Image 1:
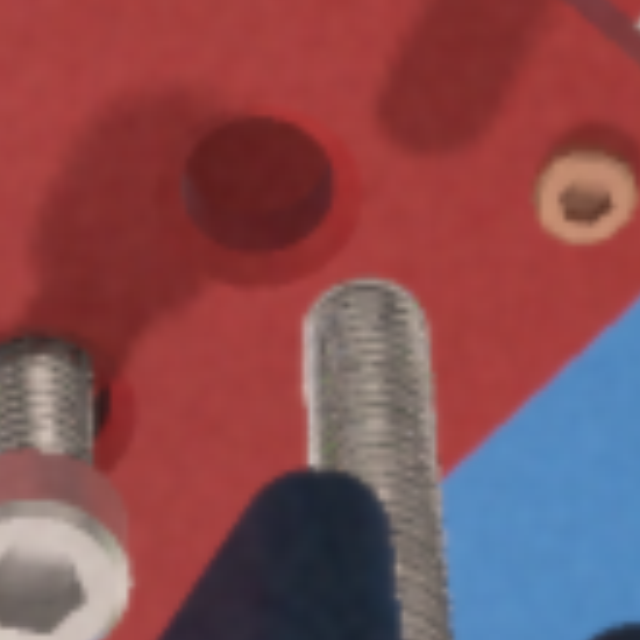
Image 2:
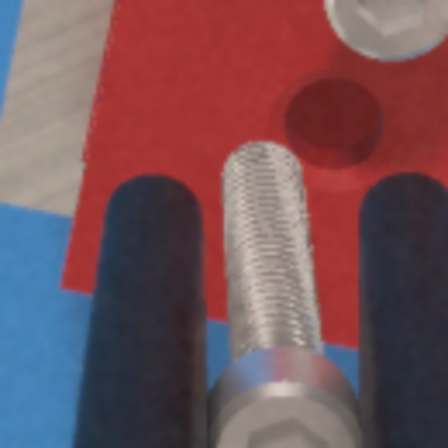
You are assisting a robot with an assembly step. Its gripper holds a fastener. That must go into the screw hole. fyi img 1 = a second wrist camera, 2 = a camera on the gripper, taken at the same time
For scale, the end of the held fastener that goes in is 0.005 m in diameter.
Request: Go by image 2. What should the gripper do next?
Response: Move the fastener 5 mm to the right. Then slide it straight in.
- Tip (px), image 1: [366, 328]
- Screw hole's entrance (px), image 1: [258, 197]
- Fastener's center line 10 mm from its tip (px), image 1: [373, 454]
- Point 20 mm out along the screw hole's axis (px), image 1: [277, 450]
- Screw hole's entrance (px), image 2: [334, 130]
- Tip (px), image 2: [261, 176]
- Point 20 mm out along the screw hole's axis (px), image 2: [343, 263]
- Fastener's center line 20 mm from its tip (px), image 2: [274, 320]
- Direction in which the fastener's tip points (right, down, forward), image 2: [0.06, -0.31, 0.95]
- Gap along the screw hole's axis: 7 mm
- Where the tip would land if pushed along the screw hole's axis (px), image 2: [261, 132]
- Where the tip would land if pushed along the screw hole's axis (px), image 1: [356, 243]
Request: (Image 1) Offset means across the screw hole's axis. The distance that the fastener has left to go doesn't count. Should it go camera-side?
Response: Yes.
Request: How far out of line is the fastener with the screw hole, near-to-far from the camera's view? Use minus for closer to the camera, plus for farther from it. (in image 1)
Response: +3 mm
